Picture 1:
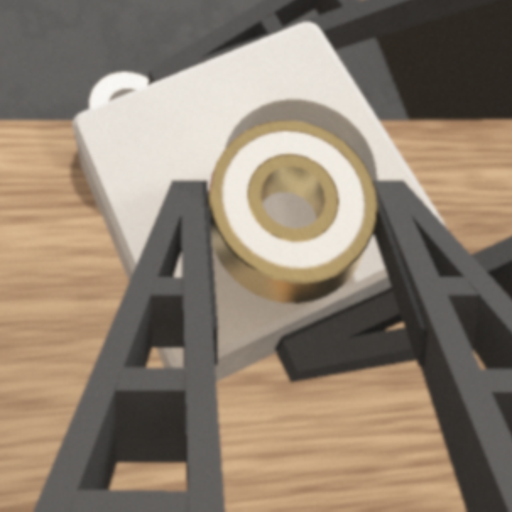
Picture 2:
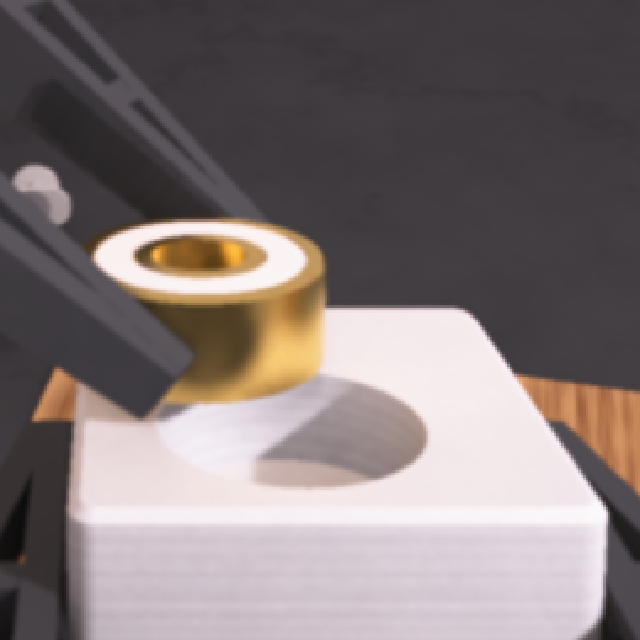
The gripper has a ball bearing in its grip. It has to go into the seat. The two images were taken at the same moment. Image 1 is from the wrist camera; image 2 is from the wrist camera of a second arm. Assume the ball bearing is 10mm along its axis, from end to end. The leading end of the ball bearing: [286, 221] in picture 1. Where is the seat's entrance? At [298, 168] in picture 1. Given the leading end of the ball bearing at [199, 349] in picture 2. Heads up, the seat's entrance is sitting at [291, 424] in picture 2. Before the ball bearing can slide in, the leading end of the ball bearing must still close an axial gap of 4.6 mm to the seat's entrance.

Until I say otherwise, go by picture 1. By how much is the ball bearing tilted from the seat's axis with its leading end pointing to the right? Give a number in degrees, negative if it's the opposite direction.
-1
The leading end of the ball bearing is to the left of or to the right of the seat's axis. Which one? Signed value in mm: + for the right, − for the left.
0
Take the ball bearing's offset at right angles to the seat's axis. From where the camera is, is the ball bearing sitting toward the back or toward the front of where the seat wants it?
front
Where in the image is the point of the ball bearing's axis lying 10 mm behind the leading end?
[292, 196]
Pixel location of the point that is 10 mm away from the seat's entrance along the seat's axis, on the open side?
[304, 143]
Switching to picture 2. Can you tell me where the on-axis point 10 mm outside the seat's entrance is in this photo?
[292, 325]
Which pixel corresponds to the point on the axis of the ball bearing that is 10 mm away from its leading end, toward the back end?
[199, 255]
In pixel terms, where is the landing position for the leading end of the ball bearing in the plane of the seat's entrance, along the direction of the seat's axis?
[199, 392]
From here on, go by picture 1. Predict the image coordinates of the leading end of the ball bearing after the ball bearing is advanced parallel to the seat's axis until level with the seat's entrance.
[284, 231]
